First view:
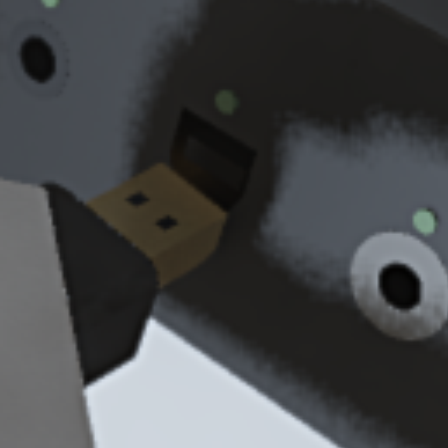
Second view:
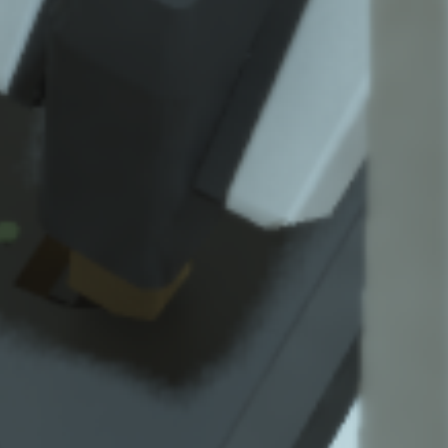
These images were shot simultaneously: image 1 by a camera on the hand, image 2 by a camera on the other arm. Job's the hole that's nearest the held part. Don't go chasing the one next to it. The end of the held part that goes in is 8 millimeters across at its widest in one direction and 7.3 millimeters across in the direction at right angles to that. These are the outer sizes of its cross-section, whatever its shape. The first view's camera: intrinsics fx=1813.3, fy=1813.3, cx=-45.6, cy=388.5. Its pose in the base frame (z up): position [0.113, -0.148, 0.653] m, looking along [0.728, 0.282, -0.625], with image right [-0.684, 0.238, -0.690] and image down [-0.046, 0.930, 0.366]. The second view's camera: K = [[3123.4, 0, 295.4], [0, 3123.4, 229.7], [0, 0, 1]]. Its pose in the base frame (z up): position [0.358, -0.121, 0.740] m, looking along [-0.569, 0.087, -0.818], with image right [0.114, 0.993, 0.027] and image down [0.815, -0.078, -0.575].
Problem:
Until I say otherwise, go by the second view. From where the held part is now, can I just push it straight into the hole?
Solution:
No. Swing the held part's back end 4° left and 5° away from the camera, pivoting on its leading end. Twist it 5° counterclockwise, as seen from its back end. Shift the held part 4.3 mm left and 2.2 mm away from the camera. Then slide it straight in.
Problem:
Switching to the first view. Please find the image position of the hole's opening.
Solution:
x=208, y=165
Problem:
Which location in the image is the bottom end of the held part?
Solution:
x=185, y=217
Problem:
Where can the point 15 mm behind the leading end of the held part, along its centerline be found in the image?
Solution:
x=68, y=283
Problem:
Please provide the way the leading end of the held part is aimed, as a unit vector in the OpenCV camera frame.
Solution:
[0.73, -0.42, 0.54]
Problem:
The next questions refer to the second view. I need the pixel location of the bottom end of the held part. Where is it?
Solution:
x=133, y=274
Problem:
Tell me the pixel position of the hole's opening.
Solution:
x=79, y=264
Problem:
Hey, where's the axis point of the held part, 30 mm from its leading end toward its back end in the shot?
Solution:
x=158, y=69
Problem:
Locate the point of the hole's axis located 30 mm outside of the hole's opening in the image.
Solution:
x=67, y=31
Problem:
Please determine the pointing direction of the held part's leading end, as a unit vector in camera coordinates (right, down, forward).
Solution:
[-0.10, 0.50, 0.86]
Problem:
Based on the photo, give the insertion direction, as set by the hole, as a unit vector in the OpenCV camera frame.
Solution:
[-0.03, 0.57, 0.82]
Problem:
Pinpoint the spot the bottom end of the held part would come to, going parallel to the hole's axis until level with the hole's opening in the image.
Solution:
x=133, y=285
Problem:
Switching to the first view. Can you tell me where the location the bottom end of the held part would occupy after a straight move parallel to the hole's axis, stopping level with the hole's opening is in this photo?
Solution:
x=196, y=212
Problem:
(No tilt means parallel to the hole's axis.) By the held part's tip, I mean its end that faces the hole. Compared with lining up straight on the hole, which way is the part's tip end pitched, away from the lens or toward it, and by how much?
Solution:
Toward the lens, 6°
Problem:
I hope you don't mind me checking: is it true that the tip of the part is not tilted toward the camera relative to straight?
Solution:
No
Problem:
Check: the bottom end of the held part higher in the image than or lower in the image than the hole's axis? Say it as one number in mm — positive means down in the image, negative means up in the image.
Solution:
3.2
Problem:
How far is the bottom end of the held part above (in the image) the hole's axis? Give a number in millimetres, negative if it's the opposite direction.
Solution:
-3.2
